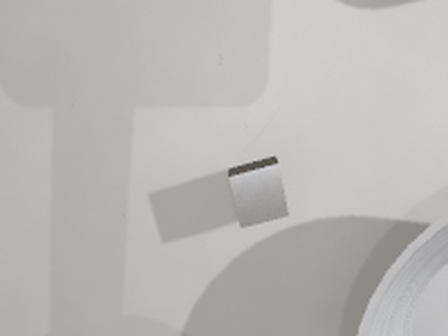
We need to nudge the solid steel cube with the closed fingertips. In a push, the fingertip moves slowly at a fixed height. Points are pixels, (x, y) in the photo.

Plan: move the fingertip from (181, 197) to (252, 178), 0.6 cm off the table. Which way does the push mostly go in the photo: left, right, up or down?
right

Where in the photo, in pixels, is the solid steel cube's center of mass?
(258, 191)

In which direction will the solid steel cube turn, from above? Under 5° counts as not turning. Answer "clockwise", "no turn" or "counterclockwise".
clockwise
